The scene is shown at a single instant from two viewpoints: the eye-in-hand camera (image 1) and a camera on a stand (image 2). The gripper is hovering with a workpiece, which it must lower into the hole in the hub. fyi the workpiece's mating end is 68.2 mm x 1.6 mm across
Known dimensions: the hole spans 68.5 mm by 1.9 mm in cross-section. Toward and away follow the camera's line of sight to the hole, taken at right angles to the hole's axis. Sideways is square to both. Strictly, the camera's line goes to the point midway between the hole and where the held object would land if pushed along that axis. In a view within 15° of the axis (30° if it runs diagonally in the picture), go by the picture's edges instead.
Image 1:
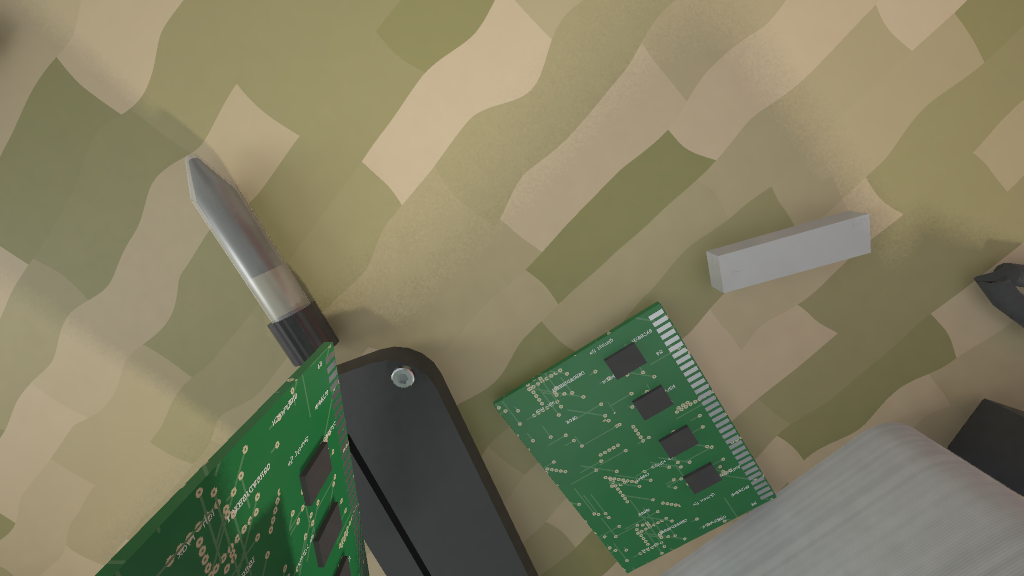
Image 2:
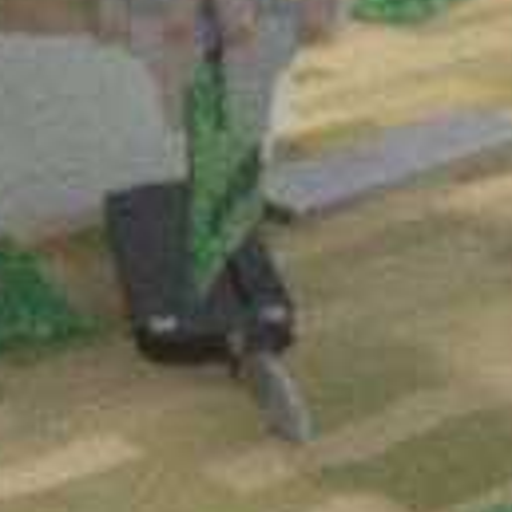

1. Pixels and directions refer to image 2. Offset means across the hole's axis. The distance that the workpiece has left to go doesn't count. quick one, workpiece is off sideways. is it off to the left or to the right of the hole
to the right
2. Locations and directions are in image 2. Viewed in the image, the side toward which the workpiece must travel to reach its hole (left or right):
Left
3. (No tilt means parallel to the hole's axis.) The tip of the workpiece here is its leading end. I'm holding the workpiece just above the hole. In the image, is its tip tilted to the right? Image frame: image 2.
No
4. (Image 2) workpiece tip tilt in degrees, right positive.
-1.8
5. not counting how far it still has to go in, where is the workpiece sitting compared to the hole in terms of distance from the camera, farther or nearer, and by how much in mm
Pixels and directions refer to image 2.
nearer, 28 mm
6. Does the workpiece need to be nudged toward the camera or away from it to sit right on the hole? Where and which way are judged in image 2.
Away from it
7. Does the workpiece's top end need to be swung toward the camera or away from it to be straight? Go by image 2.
The top end needs to be swung toward the camera.
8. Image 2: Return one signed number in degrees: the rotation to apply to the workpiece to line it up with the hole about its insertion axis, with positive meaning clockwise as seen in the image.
-20.7
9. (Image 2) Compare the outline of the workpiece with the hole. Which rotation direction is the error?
Clockwise
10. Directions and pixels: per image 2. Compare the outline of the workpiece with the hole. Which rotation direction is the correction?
Counterclockwise
